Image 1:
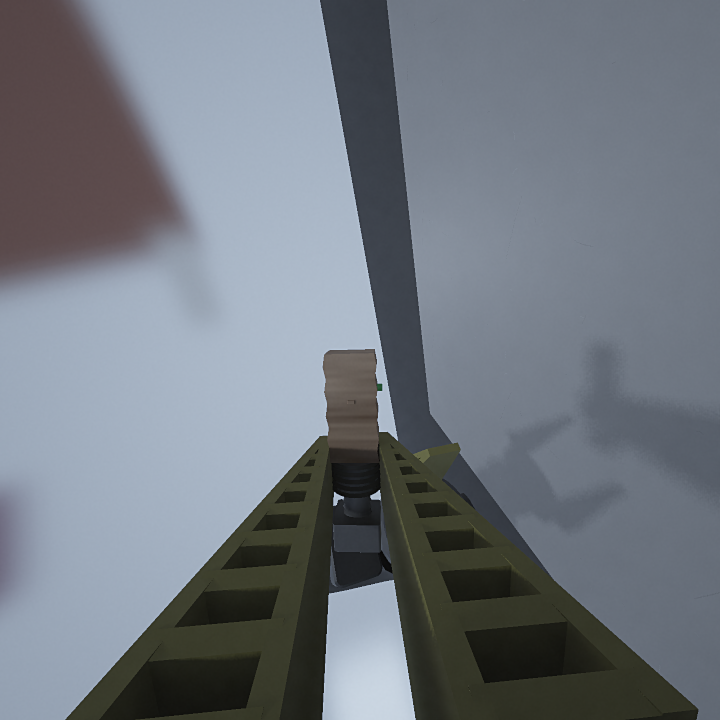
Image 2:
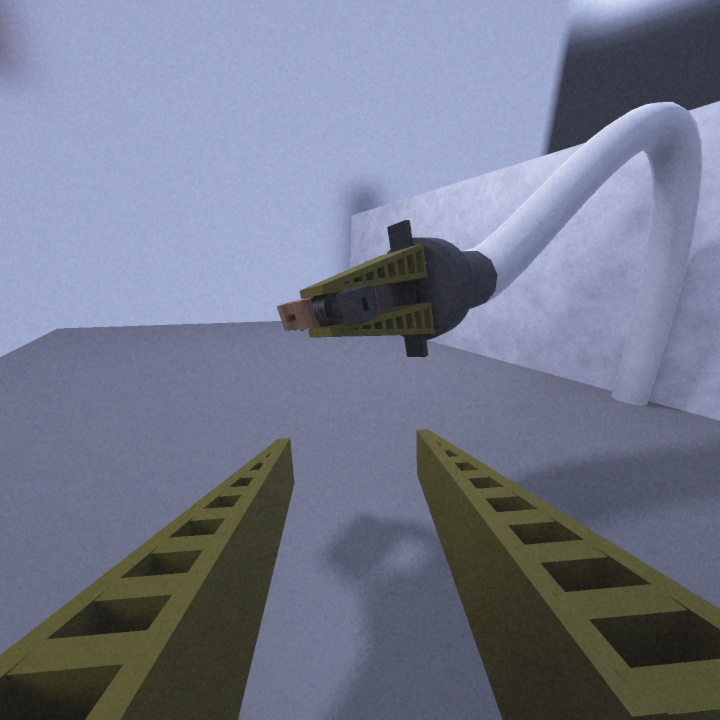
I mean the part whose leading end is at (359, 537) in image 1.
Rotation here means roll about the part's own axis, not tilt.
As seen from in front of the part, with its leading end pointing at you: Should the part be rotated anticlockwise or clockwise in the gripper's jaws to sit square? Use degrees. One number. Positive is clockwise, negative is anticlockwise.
7
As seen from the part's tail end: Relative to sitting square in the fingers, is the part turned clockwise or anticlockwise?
clockwise
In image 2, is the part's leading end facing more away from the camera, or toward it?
toward
